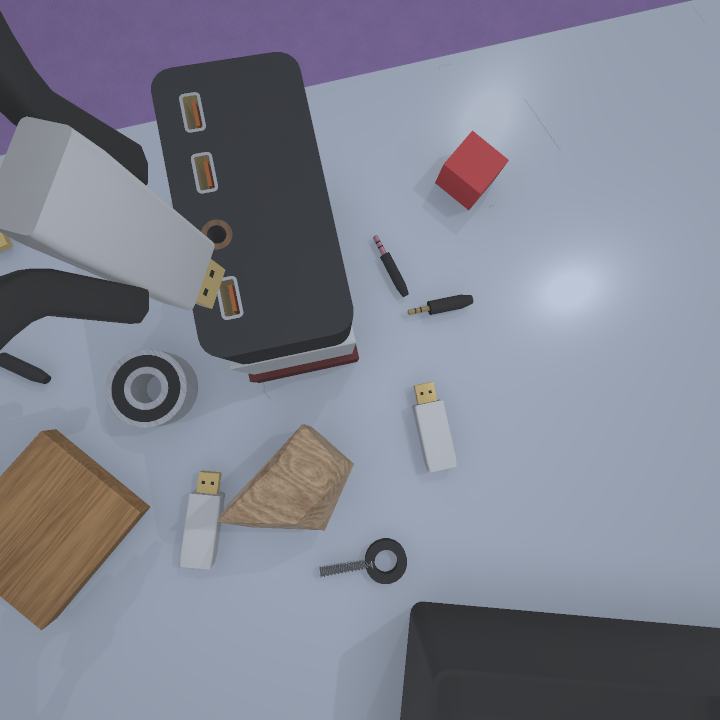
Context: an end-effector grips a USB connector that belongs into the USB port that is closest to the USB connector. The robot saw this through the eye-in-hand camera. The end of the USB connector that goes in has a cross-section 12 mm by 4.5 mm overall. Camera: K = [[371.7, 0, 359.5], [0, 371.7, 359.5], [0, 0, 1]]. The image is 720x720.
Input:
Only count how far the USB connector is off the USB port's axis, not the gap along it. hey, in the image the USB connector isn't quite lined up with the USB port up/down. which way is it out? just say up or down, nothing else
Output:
down
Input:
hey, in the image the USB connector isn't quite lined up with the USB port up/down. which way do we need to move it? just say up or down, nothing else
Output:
up
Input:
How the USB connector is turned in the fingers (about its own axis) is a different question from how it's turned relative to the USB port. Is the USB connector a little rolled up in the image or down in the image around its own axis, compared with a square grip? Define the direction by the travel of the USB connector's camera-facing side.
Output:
down
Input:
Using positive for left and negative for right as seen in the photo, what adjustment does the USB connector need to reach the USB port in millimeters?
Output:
+1.9 mm
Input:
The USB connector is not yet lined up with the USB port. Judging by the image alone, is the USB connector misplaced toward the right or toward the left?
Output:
Toward the right
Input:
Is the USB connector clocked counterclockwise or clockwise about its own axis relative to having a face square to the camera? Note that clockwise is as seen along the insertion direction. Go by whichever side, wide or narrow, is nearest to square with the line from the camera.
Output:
counterclockwise
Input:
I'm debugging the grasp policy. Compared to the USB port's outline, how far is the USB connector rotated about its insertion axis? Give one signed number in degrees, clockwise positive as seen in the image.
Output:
29°
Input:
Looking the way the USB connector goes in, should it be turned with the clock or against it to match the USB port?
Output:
Against it
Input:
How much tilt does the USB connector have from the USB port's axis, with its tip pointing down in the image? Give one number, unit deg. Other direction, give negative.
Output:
2
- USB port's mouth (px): (229, 297)
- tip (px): (212, 287)
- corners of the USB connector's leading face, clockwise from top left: (212, 266), (226, 269), (212, 309), (198, 305)
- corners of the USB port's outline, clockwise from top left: (218, 281), (233, 278), (240, 314), (225, 317)
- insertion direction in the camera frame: [-0.06, 0.08, 0.99]
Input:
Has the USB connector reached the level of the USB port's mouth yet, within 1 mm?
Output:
no
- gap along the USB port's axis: 22.8 mm
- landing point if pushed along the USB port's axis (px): (234, 305)
